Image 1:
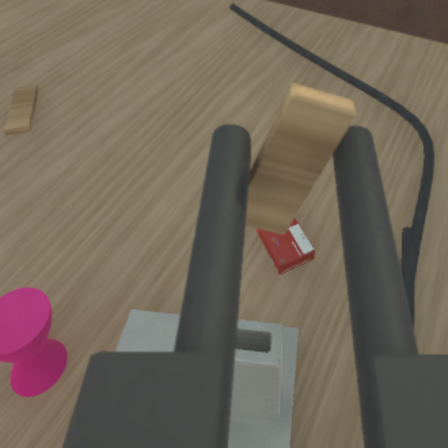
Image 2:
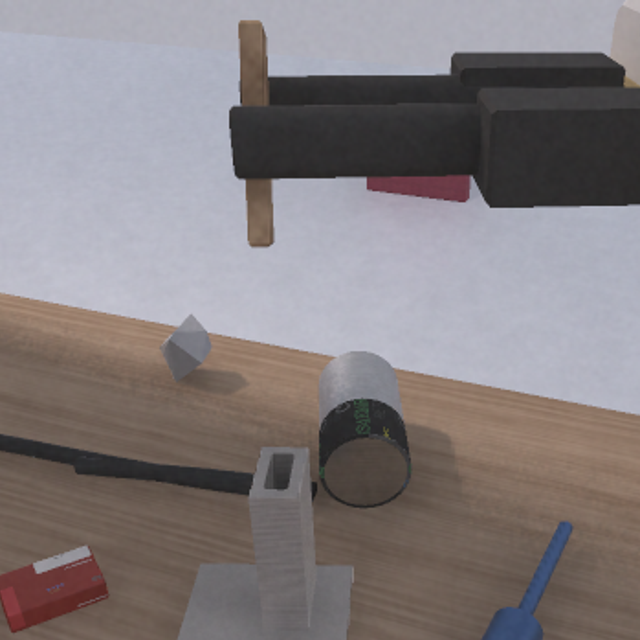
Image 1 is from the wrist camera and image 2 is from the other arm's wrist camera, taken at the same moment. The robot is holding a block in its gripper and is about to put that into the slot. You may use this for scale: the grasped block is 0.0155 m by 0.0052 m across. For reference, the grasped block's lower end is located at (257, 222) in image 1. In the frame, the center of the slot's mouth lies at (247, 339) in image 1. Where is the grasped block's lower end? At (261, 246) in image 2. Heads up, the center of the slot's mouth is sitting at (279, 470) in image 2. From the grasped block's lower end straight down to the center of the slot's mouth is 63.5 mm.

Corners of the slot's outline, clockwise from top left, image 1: (224, 327), (272, 332), (270, 353), (220, 347)
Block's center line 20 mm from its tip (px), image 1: (282, 176)
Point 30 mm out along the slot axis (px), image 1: (244, 290)
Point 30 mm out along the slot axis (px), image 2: (271, 377)
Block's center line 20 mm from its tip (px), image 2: (258, 158)
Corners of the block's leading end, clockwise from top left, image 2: (250, 247), (255, 244), (272, 244), (268, 247)
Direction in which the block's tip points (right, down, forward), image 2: [0.00, 0.97, 0.26]
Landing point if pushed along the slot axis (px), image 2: (280, 461)
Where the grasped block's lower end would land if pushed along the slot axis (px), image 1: (260, 340)

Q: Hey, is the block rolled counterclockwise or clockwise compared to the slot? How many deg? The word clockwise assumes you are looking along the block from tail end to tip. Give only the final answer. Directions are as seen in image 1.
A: 6° counterclockwise

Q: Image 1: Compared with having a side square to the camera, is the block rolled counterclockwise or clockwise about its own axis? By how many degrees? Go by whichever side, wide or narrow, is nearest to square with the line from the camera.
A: 21° counterclockwise

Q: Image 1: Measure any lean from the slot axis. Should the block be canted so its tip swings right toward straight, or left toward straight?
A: Right

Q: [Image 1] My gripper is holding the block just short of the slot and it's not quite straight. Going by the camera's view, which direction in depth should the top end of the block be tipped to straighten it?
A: Away from the camera

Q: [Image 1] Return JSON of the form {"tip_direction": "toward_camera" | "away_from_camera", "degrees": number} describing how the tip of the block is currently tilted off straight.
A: {"tip_direction": "away_from_camera", "degrees": 3}

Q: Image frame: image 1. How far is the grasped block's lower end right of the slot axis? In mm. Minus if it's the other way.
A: +4.6

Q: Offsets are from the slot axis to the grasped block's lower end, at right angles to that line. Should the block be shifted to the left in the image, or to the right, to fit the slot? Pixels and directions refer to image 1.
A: It should be shifted to the left.

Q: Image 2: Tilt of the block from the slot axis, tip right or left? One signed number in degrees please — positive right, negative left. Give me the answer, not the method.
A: -3
